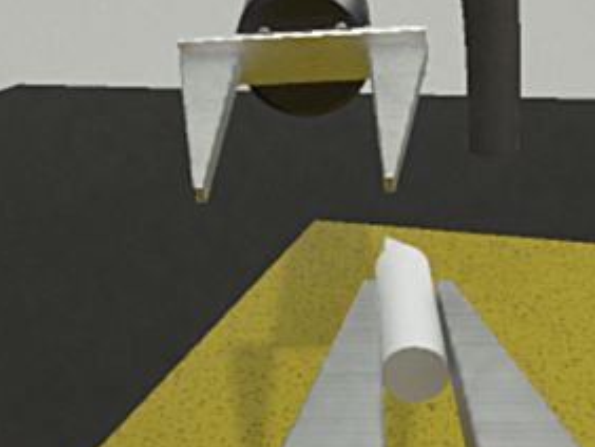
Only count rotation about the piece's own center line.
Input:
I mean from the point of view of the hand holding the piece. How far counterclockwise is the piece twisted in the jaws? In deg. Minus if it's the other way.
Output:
-23
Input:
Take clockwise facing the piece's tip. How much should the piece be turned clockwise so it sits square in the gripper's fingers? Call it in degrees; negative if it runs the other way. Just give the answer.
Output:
23
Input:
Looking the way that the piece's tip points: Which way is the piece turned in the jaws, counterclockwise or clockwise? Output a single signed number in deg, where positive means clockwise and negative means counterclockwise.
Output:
23
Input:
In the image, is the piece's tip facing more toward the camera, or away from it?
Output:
away
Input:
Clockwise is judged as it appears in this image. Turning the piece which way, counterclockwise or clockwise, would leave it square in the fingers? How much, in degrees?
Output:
23 degrees counterclockwise
